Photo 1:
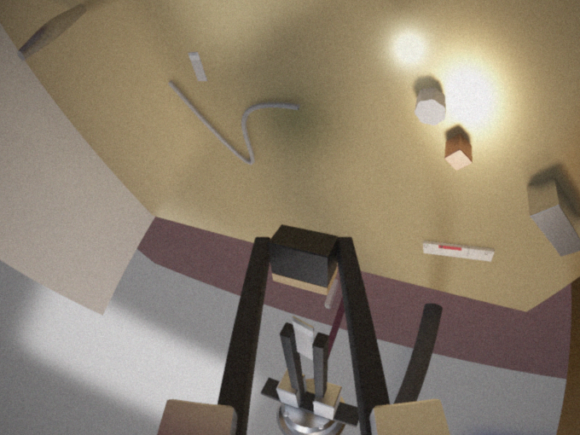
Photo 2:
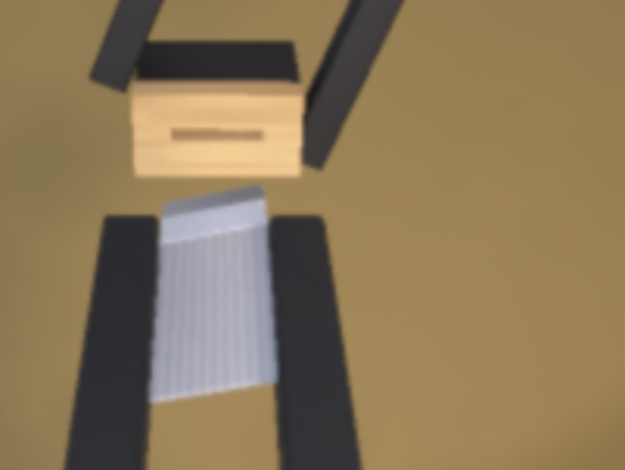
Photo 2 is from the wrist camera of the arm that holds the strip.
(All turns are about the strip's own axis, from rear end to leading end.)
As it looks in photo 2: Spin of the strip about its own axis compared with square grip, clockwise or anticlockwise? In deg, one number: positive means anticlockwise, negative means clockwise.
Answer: 13

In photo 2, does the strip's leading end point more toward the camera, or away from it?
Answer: away

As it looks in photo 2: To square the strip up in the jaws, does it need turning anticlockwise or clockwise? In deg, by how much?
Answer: clockwise, 13°
